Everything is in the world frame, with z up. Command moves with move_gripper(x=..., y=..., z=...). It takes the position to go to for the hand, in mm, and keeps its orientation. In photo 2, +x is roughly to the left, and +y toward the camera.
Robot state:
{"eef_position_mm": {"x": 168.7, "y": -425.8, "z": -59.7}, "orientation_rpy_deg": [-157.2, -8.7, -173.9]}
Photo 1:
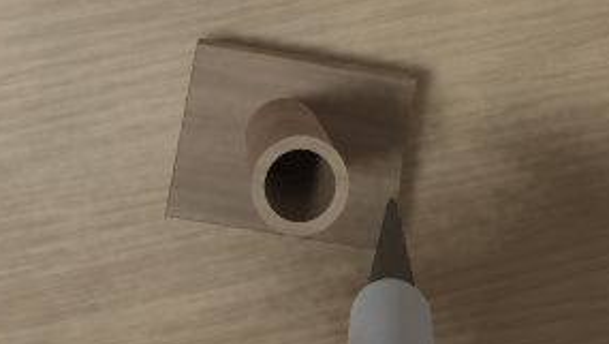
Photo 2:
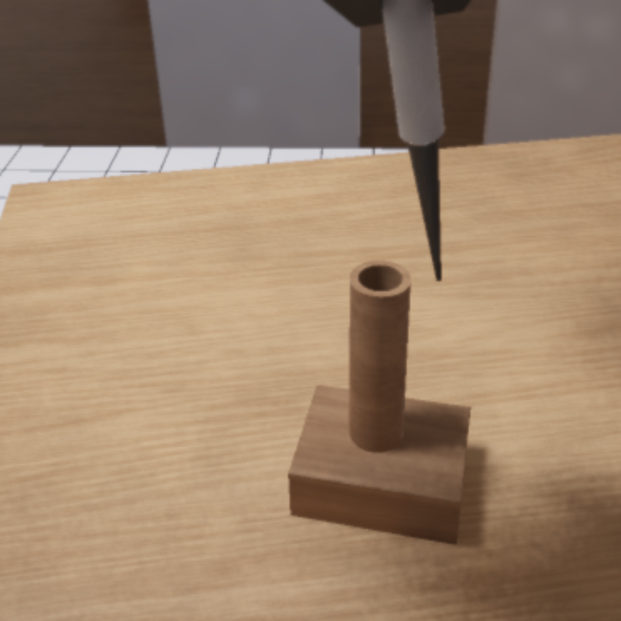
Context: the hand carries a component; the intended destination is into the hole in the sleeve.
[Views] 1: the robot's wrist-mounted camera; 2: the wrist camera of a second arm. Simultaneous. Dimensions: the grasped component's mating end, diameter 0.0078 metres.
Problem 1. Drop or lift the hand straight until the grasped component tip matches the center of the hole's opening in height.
move_gripper(x=168.7, y=-425.8, z=-61.5)
